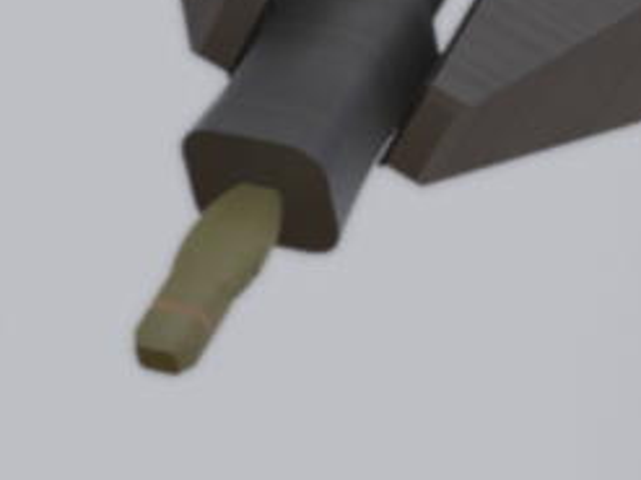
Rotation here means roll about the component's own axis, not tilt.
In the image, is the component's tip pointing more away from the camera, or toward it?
Toward
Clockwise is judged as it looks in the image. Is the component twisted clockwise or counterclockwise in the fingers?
Counterclockwise
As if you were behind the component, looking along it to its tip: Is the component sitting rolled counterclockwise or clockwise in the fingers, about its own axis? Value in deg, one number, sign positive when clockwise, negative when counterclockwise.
30
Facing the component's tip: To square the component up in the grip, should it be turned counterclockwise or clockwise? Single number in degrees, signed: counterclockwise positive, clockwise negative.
-30
